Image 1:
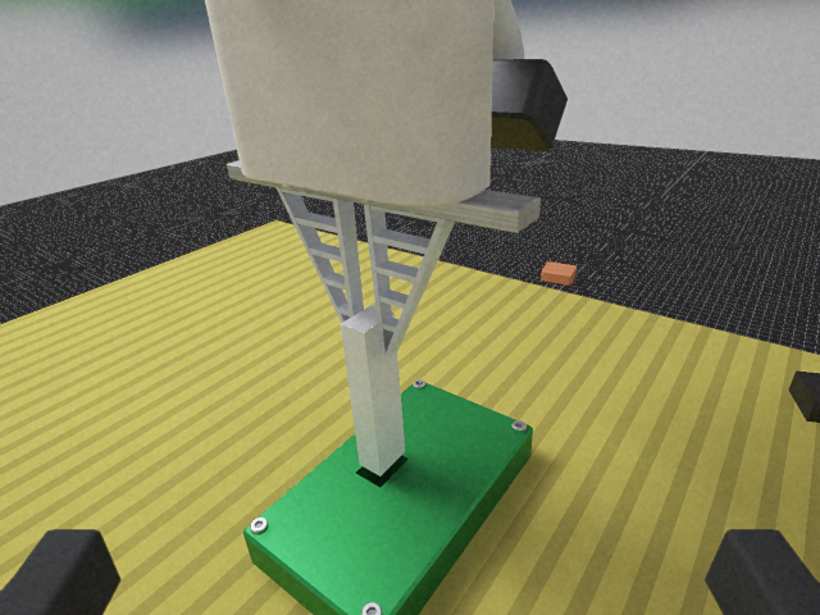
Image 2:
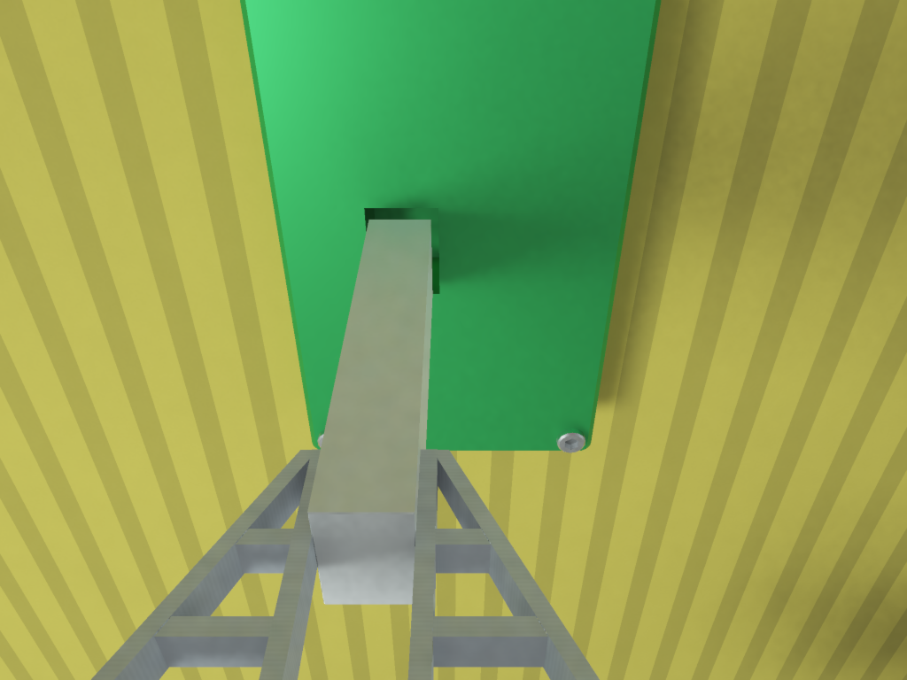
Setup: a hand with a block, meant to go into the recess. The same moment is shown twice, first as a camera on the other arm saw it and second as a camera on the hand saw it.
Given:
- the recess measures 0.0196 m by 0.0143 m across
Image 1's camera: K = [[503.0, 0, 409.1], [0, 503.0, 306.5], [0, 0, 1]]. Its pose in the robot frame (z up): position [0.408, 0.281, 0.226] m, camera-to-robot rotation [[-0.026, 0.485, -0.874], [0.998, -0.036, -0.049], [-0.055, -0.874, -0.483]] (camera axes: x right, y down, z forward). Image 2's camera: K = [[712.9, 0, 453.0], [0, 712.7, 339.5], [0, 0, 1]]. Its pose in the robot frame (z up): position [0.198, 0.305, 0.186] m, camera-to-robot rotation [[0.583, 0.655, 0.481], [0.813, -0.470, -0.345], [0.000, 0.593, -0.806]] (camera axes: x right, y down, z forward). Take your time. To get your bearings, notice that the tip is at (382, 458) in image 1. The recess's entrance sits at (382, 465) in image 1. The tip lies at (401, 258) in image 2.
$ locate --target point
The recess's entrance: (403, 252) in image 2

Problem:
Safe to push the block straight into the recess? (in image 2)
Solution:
Yes. It's lined up and straight, so push it straight in.
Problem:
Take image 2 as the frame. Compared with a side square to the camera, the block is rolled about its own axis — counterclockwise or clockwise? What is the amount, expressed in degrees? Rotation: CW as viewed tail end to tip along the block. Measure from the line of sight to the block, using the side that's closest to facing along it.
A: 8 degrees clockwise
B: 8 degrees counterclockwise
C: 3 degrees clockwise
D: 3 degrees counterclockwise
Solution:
B
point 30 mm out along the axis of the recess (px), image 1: (376, 412)
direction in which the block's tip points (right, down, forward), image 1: [0.05, 0.87, 0.48]
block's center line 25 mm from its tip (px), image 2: (393, 332)
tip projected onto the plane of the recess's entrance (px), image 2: (403, 249)
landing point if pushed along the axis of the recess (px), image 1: (383, 464)
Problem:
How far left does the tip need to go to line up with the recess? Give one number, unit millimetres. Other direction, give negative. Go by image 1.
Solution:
1
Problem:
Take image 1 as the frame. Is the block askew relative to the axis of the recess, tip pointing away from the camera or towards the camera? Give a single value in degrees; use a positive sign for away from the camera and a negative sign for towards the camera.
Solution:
0
